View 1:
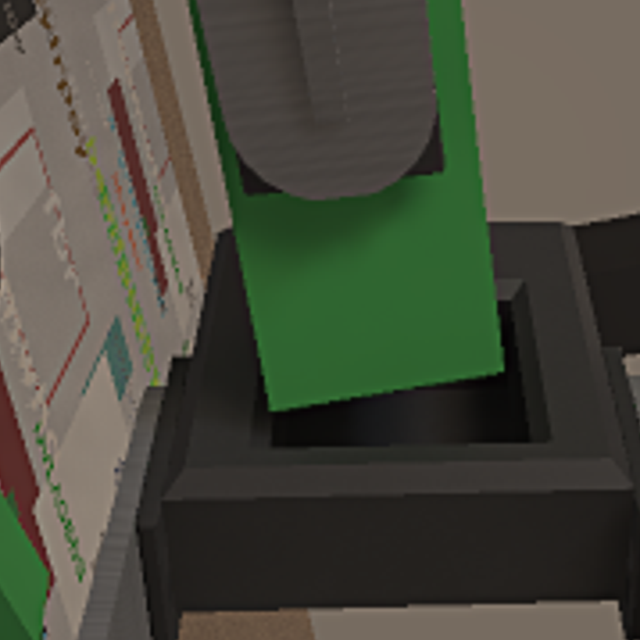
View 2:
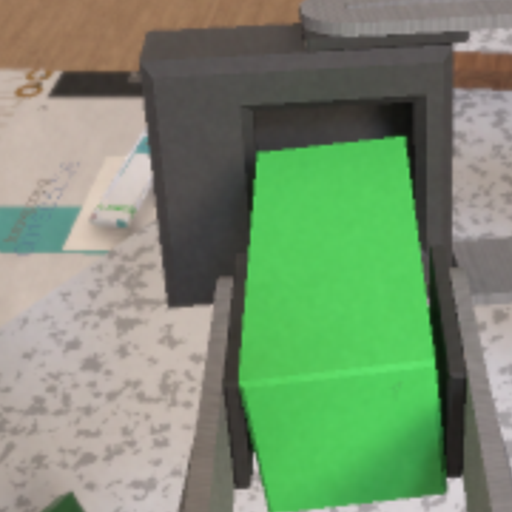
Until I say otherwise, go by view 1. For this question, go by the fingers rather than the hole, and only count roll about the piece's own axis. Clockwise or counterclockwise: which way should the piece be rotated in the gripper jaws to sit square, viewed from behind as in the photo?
Clockwise
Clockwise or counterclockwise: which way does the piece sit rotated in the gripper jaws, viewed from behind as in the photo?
Counterclockwise
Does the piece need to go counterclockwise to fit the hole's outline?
No
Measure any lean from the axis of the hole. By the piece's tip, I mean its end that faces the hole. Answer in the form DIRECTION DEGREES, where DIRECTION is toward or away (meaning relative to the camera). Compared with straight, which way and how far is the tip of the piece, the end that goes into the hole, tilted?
toward 3
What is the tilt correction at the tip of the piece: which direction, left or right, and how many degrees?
Left, 7°
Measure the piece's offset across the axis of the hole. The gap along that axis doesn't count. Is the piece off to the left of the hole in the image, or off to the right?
It's off to the left.
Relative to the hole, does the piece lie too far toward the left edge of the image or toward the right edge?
It lies too far toward the left edge.
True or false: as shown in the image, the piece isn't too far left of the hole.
False
